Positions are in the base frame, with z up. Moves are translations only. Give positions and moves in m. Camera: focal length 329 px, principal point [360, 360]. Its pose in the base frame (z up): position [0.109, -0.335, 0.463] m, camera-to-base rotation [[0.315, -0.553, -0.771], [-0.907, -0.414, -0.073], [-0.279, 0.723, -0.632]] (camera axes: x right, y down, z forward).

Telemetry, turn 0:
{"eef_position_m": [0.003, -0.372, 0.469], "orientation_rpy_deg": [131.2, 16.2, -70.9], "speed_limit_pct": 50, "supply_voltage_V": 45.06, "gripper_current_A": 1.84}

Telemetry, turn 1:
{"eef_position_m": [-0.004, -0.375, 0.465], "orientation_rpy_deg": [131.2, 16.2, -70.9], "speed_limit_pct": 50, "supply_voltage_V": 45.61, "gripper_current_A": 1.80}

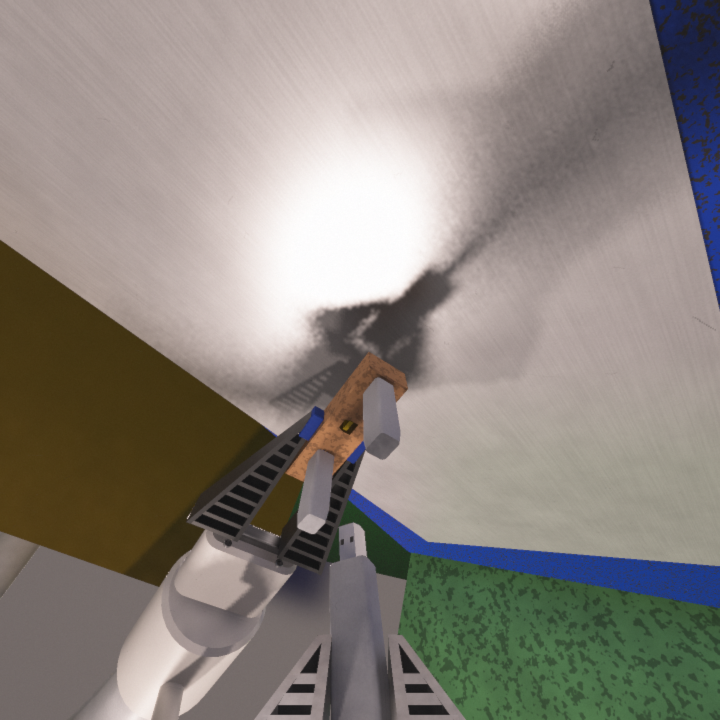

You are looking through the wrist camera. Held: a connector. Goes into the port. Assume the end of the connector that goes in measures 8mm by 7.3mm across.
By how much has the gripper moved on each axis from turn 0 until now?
[-0.007, -0.003, -0.004]

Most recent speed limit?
50%

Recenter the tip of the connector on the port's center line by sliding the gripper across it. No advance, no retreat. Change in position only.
[-0.002, 0.002, 0.001]
